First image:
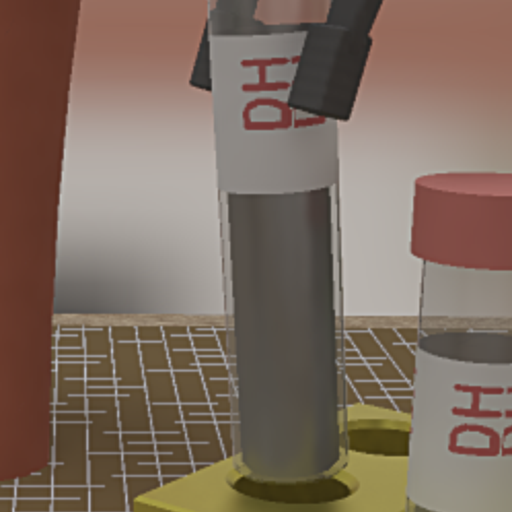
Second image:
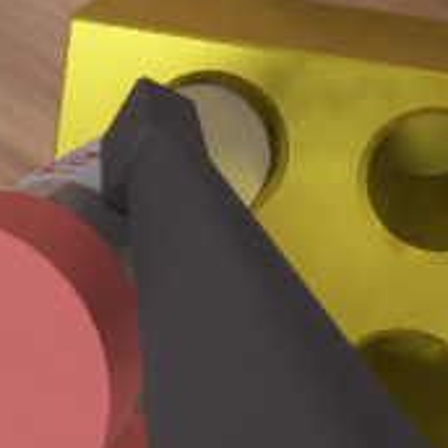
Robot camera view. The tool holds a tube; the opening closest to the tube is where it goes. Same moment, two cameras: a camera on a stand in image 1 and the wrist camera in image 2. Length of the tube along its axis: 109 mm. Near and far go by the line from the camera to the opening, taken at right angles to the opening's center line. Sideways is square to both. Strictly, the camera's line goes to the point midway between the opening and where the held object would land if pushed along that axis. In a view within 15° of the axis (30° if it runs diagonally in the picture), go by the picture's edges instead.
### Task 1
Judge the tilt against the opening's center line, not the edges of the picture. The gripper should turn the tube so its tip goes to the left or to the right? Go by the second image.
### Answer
So the tip goes to the left.
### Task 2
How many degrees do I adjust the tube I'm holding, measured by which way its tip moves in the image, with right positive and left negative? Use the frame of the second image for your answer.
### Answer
-4.7°
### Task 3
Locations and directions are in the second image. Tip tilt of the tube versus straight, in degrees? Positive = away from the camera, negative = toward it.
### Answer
+2.2°
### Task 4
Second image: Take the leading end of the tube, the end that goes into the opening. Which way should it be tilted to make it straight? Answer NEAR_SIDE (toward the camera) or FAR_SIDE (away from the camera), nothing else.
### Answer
NEAR_SIDE
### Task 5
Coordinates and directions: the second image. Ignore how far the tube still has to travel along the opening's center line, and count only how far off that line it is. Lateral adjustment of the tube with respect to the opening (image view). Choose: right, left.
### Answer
Right
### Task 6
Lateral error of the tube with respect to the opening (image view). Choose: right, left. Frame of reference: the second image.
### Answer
Left
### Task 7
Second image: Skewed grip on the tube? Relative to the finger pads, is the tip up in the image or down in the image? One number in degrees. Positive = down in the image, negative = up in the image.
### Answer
3.1
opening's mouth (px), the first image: (292, 480)
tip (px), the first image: (290, 466)
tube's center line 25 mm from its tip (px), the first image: (285, 339)
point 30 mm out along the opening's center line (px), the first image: (299, 327)
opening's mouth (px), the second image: (211, 146)
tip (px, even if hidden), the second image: (203, 151)
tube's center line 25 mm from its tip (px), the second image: (171, 181)
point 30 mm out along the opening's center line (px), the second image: (185, 197)
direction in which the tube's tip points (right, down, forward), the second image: [0.26, -0.01, 0.96]
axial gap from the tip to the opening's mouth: 3.1 mm
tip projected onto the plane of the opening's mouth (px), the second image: (205, 146)
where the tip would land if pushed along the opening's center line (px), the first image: (290, 482)
